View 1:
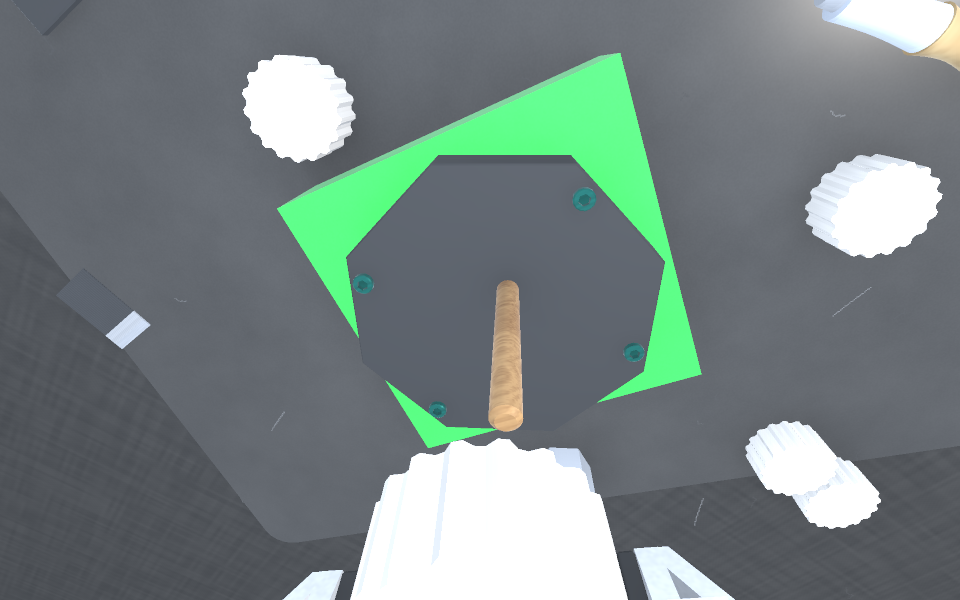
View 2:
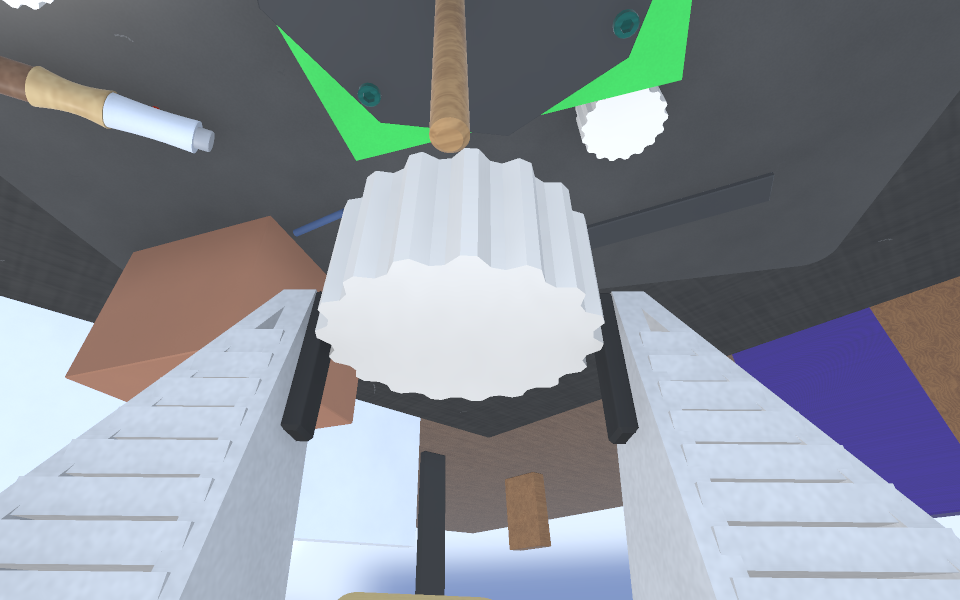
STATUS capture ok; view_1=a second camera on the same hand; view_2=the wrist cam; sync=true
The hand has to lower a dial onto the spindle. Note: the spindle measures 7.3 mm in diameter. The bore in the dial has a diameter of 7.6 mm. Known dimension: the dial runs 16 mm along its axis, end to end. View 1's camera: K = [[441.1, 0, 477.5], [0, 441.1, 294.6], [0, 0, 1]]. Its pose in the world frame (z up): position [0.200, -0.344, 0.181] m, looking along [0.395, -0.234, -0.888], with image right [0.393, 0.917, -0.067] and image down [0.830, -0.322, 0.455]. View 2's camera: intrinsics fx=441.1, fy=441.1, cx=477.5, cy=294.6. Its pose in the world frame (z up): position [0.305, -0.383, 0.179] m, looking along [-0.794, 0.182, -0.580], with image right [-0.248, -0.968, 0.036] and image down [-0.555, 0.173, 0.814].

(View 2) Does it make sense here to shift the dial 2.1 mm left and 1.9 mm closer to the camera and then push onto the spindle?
No. Swing the dial's back end 3° right, pivoting on its leading end. Then make that move, and slide it straight on.
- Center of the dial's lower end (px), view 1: (488, 523)
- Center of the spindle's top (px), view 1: (505, 422)
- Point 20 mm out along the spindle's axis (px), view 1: (504, 508)
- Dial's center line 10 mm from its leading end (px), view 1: (488, 590)
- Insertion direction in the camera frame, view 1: [0.07, -0.45, 0.89]
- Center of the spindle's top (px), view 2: (449, 140)
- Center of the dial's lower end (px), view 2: (464, 250)
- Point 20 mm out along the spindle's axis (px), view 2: (449, 222)
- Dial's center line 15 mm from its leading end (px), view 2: (461, 339)
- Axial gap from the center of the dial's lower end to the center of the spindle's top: 23.9 mm
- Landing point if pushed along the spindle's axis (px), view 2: (462, 149)
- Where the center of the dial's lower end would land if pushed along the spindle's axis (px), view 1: (494, 416)
